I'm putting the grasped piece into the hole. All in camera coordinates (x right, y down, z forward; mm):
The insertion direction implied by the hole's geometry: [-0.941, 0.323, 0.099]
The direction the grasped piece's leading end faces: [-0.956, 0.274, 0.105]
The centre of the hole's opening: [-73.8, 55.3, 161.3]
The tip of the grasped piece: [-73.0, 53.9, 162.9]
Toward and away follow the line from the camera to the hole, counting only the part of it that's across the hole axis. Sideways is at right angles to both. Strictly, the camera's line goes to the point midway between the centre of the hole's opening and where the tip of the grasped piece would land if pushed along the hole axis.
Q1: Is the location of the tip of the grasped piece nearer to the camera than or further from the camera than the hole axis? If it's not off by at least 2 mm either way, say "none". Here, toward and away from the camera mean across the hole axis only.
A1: none

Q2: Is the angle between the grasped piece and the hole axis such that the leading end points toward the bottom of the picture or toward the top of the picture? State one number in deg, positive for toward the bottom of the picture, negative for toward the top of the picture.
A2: -3

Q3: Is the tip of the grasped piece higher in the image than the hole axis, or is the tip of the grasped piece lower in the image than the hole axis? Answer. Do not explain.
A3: Higher
